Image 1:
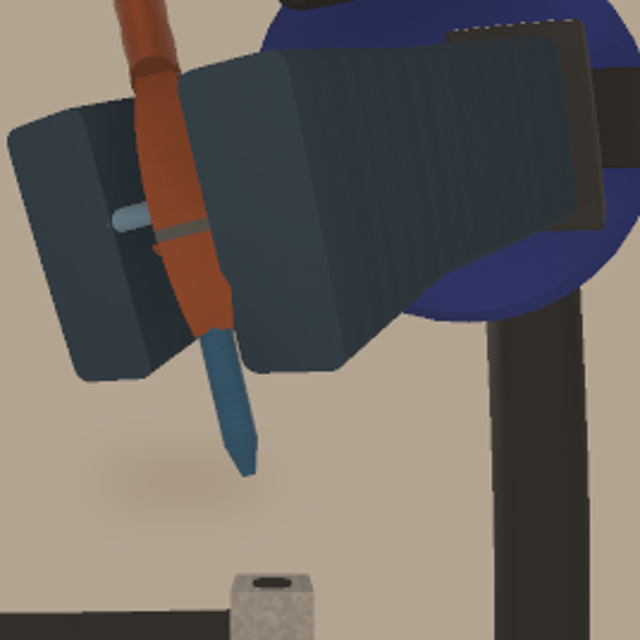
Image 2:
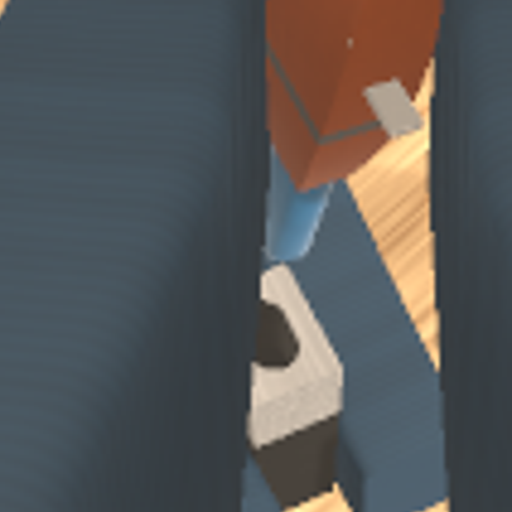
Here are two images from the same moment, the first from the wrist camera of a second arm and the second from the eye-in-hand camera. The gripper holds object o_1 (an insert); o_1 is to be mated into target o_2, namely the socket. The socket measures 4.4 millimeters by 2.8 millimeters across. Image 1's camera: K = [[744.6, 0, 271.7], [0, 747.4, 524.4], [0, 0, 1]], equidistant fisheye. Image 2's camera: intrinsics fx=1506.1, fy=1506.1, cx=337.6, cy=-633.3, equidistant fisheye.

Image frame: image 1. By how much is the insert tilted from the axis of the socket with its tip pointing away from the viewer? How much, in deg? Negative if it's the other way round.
4
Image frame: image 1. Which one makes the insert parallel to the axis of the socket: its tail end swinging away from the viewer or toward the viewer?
Away
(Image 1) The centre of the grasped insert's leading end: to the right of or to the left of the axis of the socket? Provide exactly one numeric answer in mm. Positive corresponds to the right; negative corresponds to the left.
-1.6
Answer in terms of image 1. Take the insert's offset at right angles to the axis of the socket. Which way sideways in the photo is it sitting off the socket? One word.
left
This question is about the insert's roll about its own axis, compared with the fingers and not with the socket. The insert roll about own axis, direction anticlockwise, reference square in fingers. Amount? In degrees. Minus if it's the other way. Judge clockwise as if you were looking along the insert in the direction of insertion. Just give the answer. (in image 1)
27
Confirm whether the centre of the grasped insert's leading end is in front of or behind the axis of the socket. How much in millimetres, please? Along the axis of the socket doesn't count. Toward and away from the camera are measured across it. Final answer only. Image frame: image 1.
In front, 2.1 mm
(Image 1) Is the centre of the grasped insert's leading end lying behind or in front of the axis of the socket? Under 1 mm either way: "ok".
In front
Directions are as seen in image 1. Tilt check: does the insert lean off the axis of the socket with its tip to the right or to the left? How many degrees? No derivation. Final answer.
Right, 13 deg
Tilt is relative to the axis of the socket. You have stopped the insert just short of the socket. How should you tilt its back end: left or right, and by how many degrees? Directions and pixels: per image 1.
Right, 13°
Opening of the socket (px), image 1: (272, 582)
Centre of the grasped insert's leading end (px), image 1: (249, 474)
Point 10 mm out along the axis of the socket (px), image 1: (272, 440)
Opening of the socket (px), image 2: (267, 334)
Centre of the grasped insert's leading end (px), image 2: (273, 248)
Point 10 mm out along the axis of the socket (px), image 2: (263, 280)
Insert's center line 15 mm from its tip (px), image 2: (327, 91)
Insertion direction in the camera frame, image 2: [-0.02, 0.80, 0.60]
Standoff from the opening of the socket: 7.7 mm
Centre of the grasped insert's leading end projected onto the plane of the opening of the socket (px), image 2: (276, 293)
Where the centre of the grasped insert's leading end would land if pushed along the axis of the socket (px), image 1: (249, 588)
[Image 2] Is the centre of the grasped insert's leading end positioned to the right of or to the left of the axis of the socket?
Right
